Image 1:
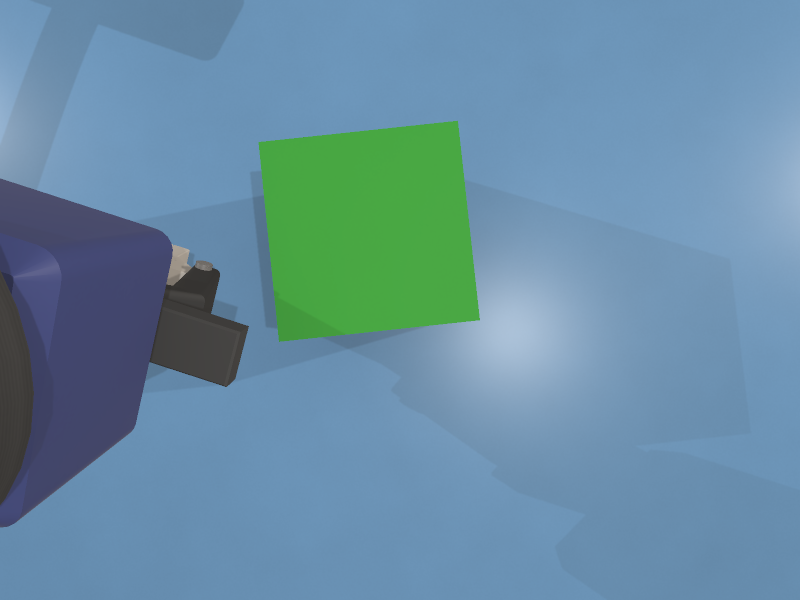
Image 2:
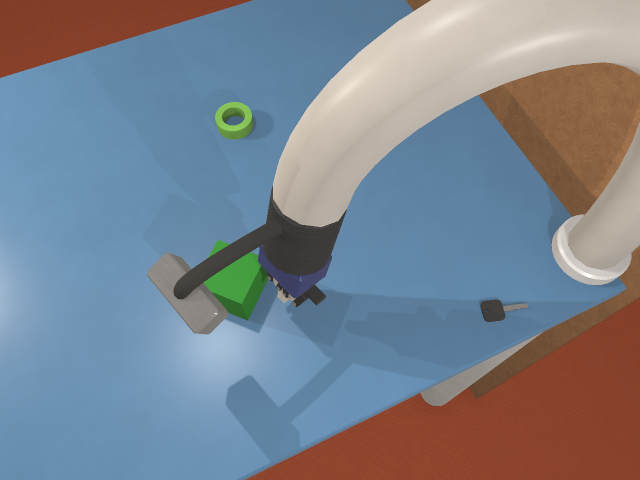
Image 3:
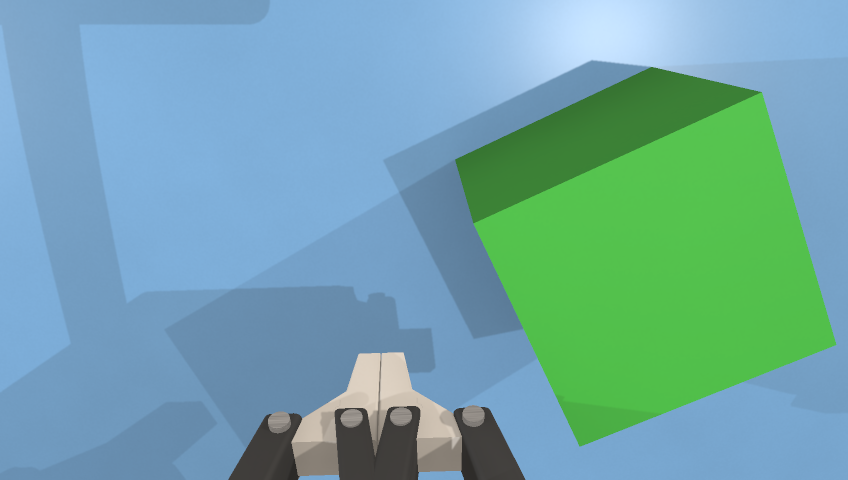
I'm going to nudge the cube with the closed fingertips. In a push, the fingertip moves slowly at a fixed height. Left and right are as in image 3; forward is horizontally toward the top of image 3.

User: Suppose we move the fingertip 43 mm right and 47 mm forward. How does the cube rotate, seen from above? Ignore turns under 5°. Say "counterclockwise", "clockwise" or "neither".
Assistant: clockwise

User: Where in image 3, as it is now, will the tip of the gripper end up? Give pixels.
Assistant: (571, 179)
